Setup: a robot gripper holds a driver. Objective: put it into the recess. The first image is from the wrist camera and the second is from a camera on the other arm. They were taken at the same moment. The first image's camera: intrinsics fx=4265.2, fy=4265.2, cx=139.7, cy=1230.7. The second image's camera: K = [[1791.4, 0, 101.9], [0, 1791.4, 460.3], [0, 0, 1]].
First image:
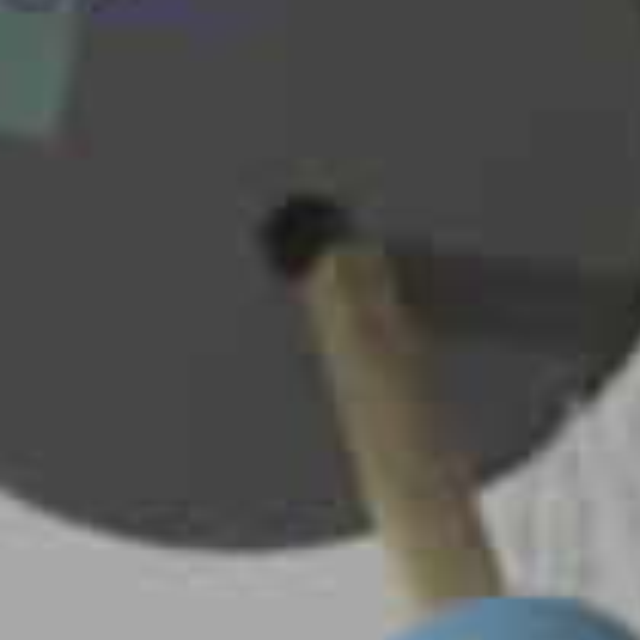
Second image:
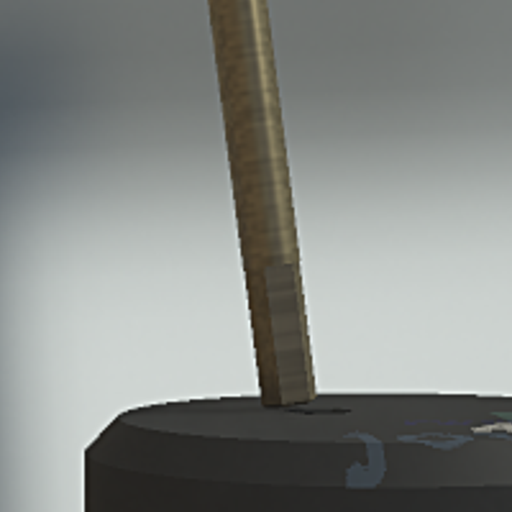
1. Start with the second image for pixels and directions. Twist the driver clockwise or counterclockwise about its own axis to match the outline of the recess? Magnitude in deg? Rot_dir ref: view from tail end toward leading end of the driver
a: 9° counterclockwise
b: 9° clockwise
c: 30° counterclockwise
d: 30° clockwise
b

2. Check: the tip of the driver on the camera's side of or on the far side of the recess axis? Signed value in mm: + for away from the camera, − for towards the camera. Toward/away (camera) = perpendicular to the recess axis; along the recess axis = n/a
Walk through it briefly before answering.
The second image: leading end at [289, 404], recess at [319, 410]
The first image: leading end at [350, 281], recess at [311, 241]
Let g be the gap along the axis, d the offset away from the second image's camera, and s the offset to the right in the second image
s ≈ -2.1 mm
In the second image it looks 0.5 mm out along the axis: 1.0 g + 0.09 d = 0.5
In the first image it looks 1.8 mm out along the axis: 0.44 g + 0.84 d - 0.32 s = 1.8
Solving: g = 0.4 mm, d = 1.1 mm
Answer: +1.1

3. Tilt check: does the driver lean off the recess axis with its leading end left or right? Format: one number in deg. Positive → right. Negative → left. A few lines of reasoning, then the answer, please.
Leading end at [289, 404]
20 mm back along its center line: [253, 124]
If it were straight, that would be at [290, 121]
The difference has a component of 36.6 px left
At about 14.26 px/mm, that's 36.6 / 14.26 = 2.6 mm
Its tail end leans asin(2.6 / 20) = 7° that way, so its leading end points right
Answer: +7

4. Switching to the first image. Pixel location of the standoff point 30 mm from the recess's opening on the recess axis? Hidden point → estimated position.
[335, 606]

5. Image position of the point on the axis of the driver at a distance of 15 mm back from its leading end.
[409, 461]

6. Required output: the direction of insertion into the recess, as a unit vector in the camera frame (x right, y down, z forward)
[0.00, -0.63, 0.77]

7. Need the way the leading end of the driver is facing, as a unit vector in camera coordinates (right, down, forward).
[-0.12, -0.65, 0.75]

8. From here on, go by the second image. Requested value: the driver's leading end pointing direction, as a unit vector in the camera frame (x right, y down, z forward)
[0.14, 0.98, 0.11]

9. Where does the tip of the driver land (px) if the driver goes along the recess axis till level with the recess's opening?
[289, 409]

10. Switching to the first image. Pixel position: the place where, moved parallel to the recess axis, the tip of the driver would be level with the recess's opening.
[350, 277]
